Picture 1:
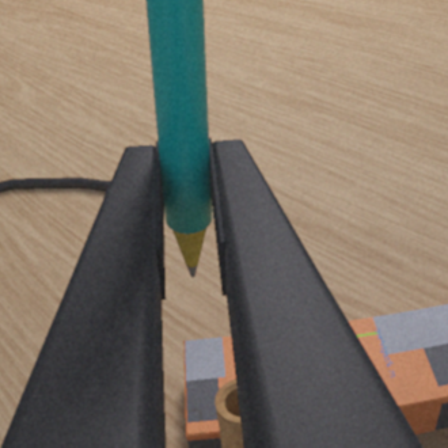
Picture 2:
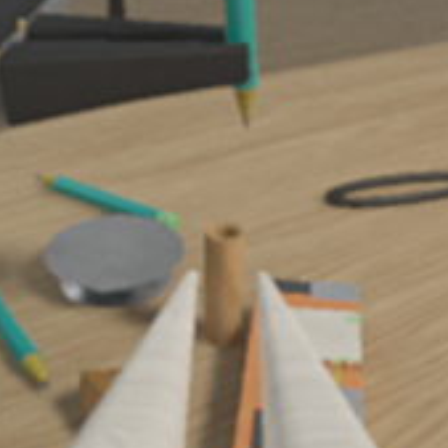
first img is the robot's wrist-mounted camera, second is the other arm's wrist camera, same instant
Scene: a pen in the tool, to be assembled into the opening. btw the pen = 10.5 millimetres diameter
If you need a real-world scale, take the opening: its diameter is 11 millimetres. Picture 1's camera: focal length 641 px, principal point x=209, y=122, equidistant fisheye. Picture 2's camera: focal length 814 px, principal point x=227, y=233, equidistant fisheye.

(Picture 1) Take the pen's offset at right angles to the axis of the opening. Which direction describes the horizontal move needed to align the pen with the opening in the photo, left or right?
Right

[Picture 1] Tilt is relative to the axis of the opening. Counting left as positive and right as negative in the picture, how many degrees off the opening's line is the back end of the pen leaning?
-3.4°

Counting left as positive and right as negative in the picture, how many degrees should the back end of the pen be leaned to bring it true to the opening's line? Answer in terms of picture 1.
3.4°

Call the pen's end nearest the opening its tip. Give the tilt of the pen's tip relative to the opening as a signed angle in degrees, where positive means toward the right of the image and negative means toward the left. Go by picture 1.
-3.4°

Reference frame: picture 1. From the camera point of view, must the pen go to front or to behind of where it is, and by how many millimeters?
To front, 7 mm

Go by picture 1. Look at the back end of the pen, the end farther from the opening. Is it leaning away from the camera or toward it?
Toward it

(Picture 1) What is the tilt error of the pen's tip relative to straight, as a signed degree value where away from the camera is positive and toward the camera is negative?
+4.9°
